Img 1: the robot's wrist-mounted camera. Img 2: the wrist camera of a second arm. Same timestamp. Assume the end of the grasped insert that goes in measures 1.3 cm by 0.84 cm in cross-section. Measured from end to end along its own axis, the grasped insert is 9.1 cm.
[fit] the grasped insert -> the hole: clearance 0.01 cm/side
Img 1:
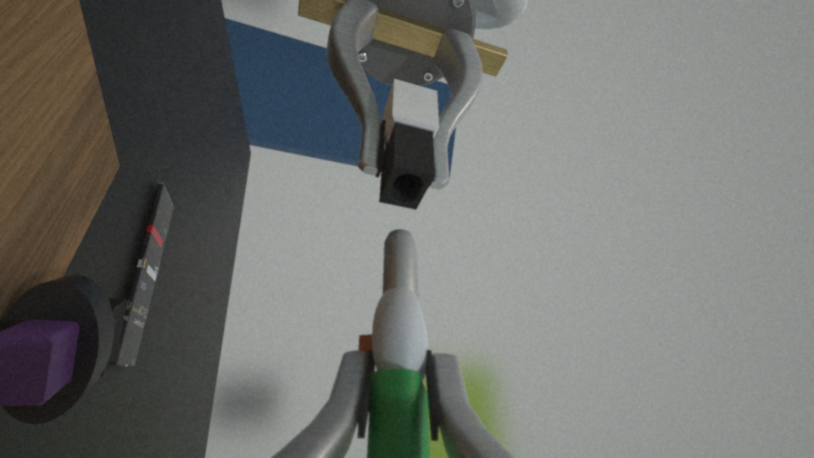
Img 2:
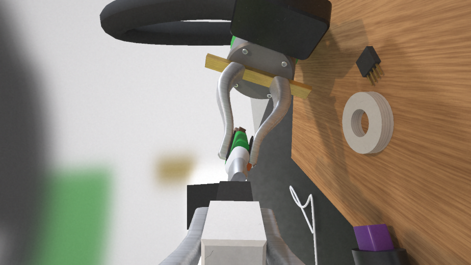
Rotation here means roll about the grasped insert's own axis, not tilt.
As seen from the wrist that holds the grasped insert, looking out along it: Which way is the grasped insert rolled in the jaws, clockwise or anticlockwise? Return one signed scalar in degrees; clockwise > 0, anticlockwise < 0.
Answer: -10

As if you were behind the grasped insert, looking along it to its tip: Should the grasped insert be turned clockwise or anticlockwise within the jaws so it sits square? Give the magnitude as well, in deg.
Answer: Clockwise, 10°

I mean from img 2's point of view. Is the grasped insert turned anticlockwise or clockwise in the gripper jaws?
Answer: Clockwise

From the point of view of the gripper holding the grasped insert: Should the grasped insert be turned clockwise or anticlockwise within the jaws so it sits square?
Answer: Clockwise
